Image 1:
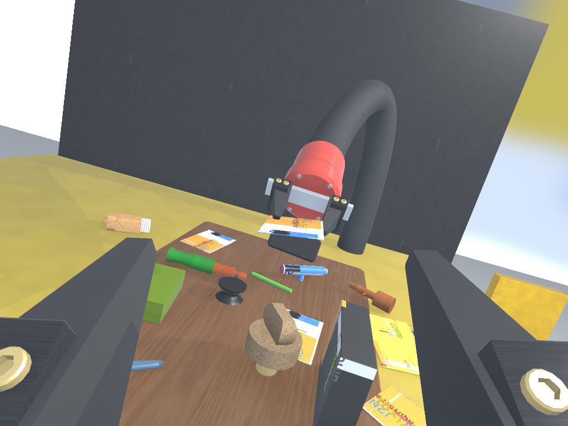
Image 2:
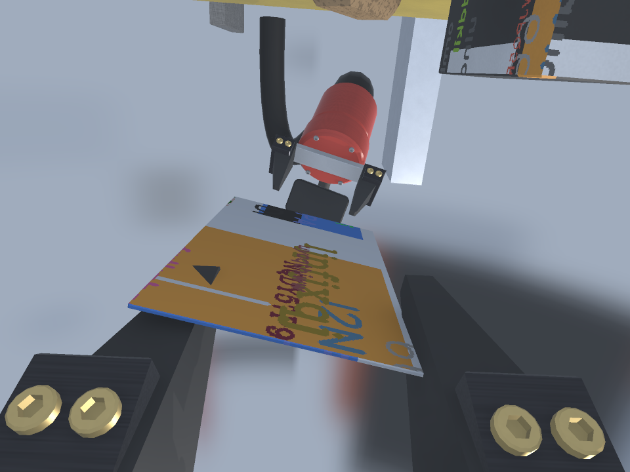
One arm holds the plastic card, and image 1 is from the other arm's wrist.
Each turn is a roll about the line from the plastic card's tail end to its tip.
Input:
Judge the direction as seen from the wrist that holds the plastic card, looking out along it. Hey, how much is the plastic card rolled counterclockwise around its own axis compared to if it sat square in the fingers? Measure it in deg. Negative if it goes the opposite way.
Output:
-12

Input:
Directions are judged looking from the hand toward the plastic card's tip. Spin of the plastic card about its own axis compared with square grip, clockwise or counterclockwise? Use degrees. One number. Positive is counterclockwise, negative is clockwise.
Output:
-12

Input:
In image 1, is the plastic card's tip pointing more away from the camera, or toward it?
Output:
toward

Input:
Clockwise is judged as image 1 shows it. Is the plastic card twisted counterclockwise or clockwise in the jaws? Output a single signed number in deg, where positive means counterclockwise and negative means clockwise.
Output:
12
